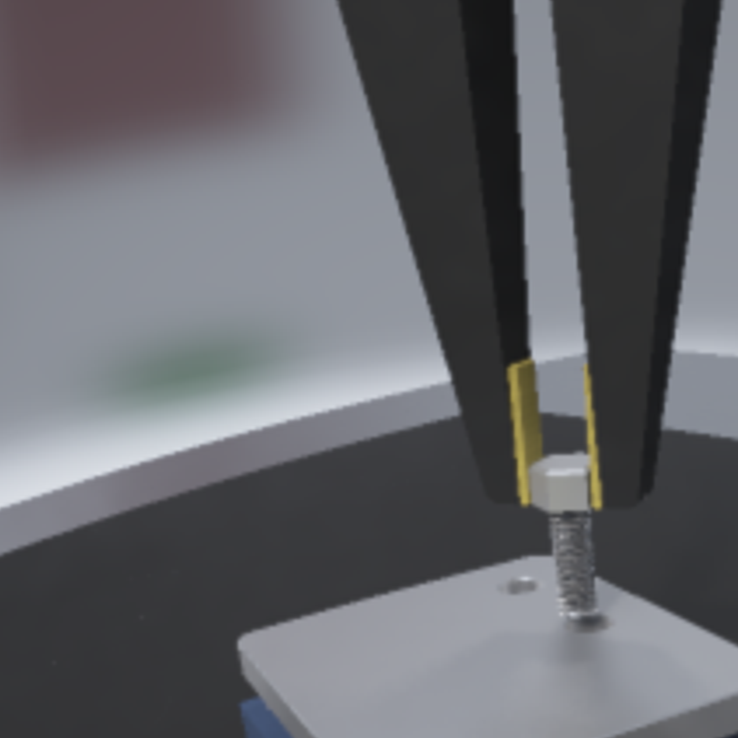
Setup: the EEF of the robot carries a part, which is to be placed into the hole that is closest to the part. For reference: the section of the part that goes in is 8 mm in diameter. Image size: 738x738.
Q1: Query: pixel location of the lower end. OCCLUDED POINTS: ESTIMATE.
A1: (577, 609)

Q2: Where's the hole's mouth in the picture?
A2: (588, 623)

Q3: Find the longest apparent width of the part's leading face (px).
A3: 38

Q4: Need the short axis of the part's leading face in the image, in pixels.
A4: 15

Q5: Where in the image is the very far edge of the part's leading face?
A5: (576, 602)

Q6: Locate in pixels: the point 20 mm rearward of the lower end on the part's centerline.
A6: (570, 514)

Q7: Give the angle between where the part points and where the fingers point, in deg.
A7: 2

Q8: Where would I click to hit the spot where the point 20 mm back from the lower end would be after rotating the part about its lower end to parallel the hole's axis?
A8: (569, 513)

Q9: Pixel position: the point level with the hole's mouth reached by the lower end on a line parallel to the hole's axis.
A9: (578, 620)

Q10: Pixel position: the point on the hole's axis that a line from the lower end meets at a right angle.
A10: (588, 612)

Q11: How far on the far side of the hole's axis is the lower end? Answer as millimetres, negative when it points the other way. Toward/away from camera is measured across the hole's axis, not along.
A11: 1.8

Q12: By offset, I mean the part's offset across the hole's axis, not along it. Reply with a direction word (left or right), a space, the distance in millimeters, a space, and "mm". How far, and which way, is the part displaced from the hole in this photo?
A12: left 2.1 mm

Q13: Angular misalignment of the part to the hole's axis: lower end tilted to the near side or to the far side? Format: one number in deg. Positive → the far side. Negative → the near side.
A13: 2

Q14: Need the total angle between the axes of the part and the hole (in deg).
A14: 2
